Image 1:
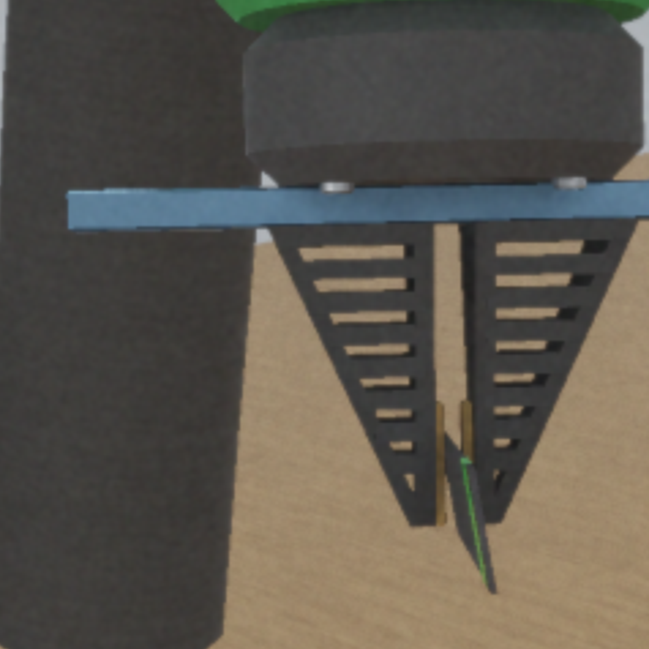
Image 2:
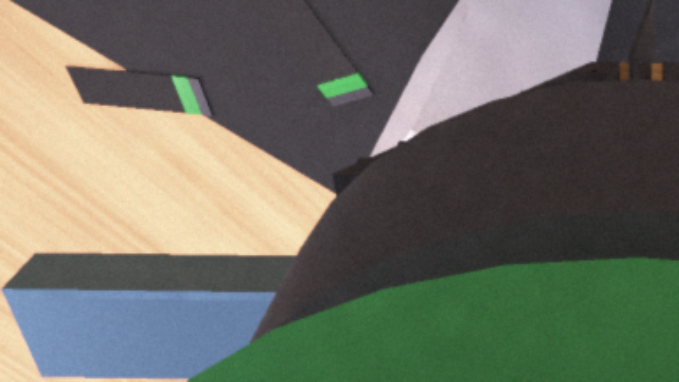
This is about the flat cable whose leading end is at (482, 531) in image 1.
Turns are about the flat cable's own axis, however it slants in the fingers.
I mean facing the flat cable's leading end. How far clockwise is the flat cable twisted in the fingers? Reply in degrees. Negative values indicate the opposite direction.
-9
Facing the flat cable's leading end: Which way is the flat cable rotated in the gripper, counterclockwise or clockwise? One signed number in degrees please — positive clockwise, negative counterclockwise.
-9
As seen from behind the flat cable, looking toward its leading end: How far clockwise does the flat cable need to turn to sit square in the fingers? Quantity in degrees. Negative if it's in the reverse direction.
-9
